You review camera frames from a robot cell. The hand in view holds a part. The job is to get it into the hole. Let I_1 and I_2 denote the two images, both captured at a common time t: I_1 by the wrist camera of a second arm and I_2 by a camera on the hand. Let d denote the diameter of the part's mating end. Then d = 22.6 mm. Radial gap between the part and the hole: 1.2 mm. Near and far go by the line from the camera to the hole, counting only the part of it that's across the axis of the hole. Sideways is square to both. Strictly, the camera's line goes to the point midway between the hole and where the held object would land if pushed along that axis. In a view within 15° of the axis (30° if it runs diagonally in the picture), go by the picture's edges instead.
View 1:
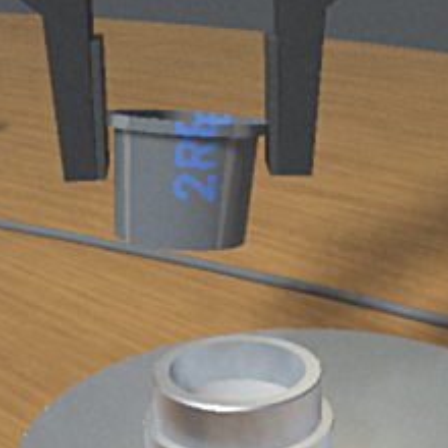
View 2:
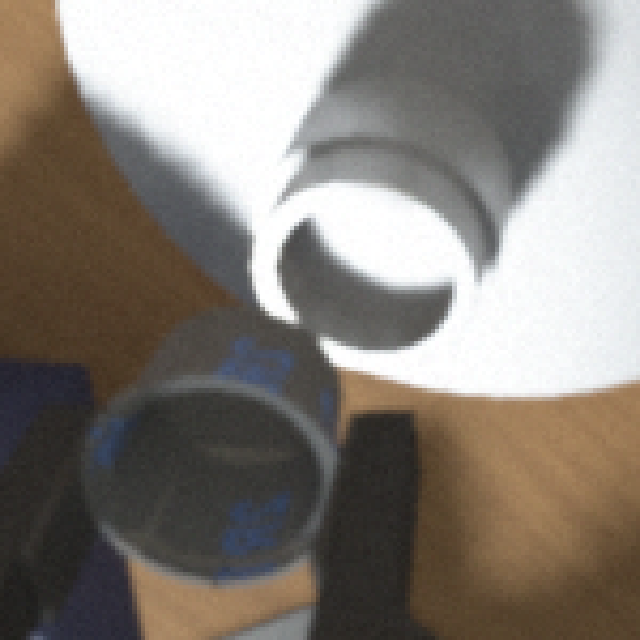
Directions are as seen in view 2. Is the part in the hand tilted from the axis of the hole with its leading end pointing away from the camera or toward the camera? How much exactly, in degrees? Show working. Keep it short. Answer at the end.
If it were straight, the part would be seen about 42° from end-on
It's seen about 32° from end-on
Its tail end leans 42 - 32 = 10° toward the camera, so its leading end points away from the camera
Answer: Away, 10 degrees

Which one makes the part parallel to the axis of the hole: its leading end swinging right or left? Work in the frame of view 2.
Right

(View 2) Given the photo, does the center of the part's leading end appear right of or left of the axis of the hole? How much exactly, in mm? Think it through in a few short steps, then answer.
Leading end at (248, 388), hole at (365, 281)
Gap along the axis ≈ 25.1 mm
Pushed straight in, it lands at (296, 275)
Its miss has a component of 66.6 px left
Scale that way ≈ 7.54 px/mm
Offset = 66.6 / 7.54 = 8.8 mm
Answer: Left, 8.8 mm

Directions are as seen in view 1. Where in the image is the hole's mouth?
(237, 368)

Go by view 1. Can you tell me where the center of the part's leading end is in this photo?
(179, 237)

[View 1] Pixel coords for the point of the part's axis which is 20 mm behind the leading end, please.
(186, 121)

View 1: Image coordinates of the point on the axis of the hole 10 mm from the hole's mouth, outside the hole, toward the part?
(236, 317)

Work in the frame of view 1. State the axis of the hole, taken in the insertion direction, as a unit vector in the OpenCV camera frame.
[0.06, 0.91, 0.41]

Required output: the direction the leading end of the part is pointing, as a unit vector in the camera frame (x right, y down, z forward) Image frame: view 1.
[-0.05, 0.96, 0.29]

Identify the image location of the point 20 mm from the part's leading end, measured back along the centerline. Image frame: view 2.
(216, 482)

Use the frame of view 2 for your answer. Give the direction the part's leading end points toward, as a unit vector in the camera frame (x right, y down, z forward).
[-0.09, -0.50, 0.86]

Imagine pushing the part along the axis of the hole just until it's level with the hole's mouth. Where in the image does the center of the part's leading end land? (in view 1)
(185, 369)

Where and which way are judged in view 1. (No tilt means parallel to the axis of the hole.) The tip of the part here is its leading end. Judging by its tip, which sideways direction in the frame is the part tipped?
Left

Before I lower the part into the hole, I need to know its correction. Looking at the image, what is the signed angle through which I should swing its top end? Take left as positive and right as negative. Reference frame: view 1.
6°
